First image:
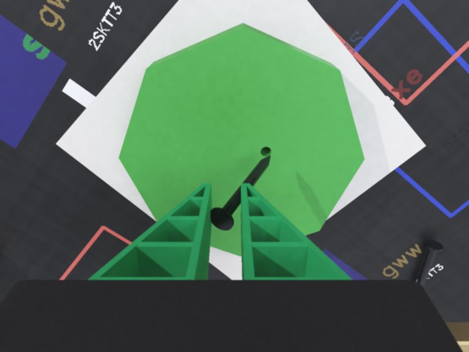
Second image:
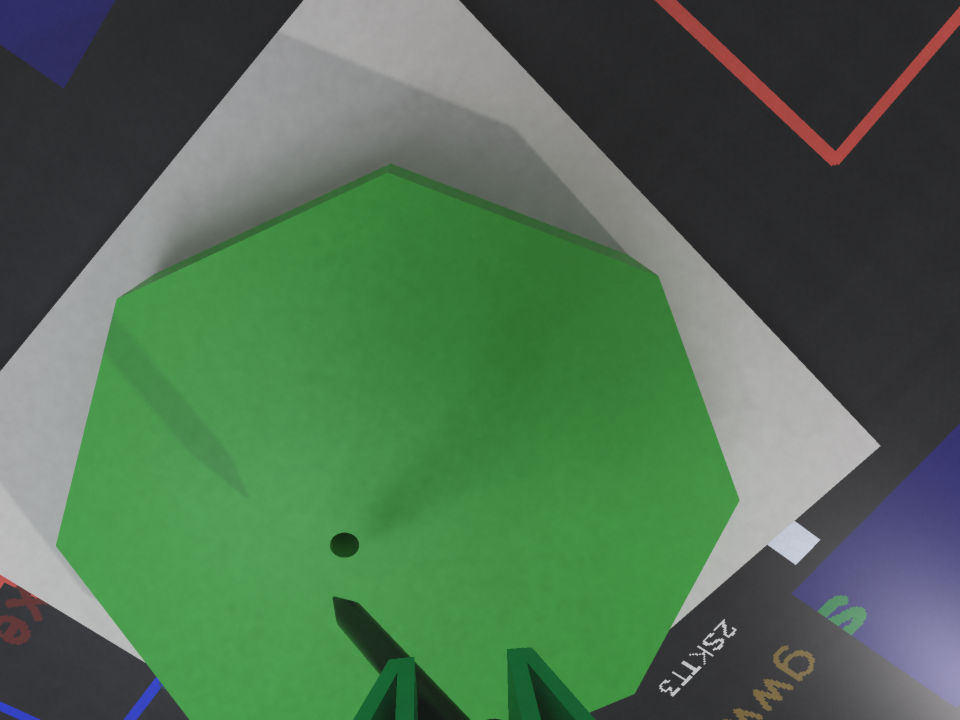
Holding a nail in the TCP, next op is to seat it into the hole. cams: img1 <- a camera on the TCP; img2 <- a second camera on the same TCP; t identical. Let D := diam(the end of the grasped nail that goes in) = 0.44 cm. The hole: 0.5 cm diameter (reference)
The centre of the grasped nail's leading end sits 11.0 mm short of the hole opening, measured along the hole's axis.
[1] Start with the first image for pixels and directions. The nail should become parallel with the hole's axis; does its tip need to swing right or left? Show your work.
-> Tip at (270, 155)
30 mm back along its center line: (240, 194)
If it were straight, that would be at (276, 188)
The difference has a component of 37.0 px left
At about 2.62 px/mm, that's 37.0 / 2.62 = 14.1 mm
Its back end leans asin(14.1 / 30) = 28° that way, so its tip points right
=> Left
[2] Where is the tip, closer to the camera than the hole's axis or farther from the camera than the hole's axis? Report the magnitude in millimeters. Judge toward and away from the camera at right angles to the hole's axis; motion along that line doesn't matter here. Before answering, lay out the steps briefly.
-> The first image: tip at (270, 155), hole at (265, 151)
The second image: tip at (334, 598), hole at (344, 545)
Let g be the gap along the axis, d the offset away from the first image's camera, and s the offset to the right in the first image
s ≈ 1.5 mm
In the first image it looks 2.2 mm out along the axis: 0.4 g + 0.91 d - 0.01 s = 2.2
In the second image it looks 8.4 mm out along the axis: 0.55 g - 0.76 d + 0.35 s = 8.4
Solving: g = 11.0 mm, d = -2.4 mm
=> Closer, 2.4 mm
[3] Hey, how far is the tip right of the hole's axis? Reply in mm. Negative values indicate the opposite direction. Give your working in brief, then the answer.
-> Tip at (270, 155), hole at (265, 151)
Gap along the axis ≈ 11.0 mm
Pushed straight in, it lands at (268, 146)
Its miss has a component of 3.2 px right
Scale that way ≈ 2.12 px/mm
Offset = 3.2 / 2.12 = 1.5 mm
=> 1.5
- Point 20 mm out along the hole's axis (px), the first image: (269, 170)
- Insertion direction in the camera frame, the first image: [0.00, -0.45, 0.89]
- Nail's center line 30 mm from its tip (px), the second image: (418, 691)
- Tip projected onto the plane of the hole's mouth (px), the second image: (340, 558)
